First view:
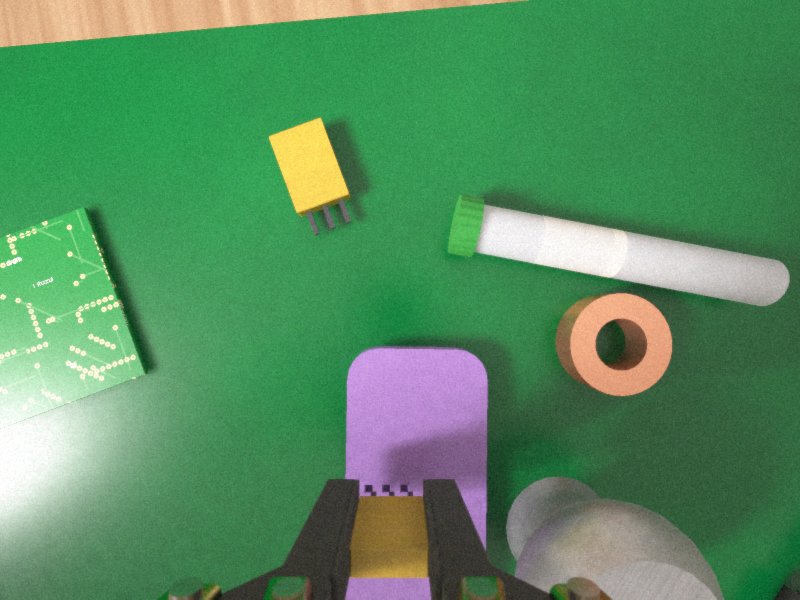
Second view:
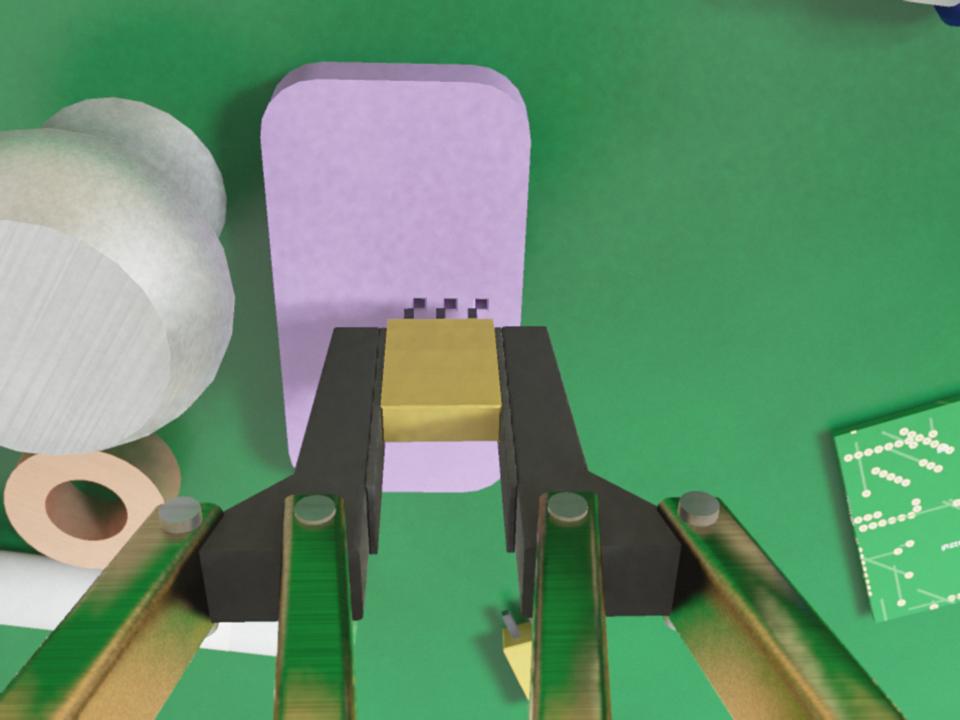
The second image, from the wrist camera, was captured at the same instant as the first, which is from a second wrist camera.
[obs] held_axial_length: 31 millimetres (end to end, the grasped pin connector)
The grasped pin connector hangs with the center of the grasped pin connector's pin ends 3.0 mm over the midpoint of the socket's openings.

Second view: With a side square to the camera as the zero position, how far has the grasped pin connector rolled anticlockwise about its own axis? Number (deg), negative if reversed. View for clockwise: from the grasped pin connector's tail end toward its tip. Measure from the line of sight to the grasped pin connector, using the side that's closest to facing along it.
0

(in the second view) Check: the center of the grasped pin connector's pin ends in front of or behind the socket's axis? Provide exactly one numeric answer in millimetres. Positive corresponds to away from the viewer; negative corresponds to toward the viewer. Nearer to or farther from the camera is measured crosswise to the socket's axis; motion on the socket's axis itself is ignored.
-0.3

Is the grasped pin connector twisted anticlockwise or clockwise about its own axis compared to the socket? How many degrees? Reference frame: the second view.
anticlockwise, 1 degree

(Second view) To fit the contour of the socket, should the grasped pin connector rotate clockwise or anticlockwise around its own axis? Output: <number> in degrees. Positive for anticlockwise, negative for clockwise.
-1

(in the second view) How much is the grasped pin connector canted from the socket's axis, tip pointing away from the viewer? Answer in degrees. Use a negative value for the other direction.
1

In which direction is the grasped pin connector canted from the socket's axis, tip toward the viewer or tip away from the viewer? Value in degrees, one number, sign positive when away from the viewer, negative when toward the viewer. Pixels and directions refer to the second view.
1

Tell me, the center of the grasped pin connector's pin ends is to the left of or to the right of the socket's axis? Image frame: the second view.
left

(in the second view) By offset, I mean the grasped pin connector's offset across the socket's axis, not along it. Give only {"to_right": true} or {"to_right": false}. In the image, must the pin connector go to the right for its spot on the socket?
{"to_right": true}
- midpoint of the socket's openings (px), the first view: x=386, y=488
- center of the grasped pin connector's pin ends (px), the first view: x=391, y=494
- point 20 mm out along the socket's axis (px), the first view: x=384, y=524
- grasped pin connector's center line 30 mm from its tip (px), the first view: x=389, y=559
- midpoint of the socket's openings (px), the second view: x=450, y=304
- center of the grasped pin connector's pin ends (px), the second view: x=440, y=312
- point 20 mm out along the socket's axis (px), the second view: x=450, y=372
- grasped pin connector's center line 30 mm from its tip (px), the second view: x=441, y=418
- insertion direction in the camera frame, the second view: [-0.03, -0.54, 0.84]
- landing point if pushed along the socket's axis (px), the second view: x=440, y=303
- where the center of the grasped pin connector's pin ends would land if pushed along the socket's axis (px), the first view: x=392, y=489
